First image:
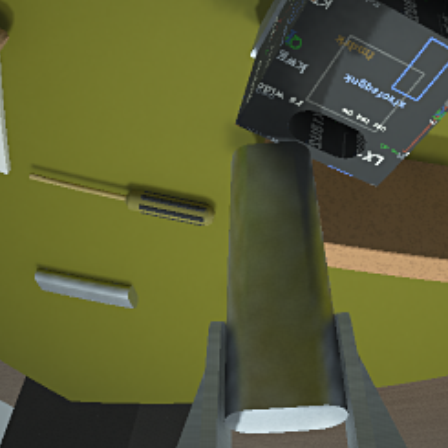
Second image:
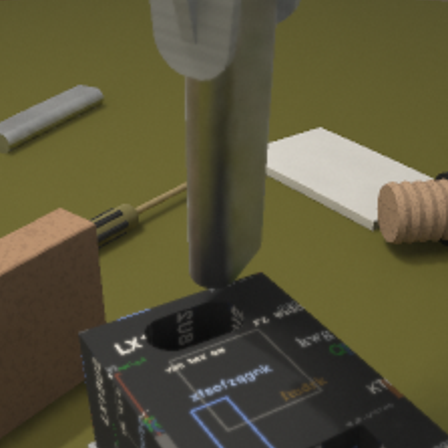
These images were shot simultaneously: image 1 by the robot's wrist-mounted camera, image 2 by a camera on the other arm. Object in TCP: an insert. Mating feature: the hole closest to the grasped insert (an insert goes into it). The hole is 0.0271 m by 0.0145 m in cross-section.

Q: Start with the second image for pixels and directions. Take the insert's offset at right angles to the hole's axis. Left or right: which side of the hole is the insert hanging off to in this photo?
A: right
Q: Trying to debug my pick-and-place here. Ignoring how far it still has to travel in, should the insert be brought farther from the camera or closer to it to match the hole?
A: Closer
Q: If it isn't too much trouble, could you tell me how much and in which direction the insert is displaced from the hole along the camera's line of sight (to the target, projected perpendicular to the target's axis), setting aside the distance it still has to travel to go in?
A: 15 mm away from the camera
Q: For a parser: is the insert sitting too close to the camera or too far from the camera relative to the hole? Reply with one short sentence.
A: It is too far from the camera.
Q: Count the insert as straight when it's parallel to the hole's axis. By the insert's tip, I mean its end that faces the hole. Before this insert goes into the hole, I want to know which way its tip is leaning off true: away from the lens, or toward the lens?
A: Away from the lens
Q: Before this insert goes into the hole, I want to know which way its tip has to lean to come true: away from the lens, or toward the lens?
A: Toward the lens
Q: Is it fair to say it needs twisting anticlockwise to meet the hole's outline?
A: No
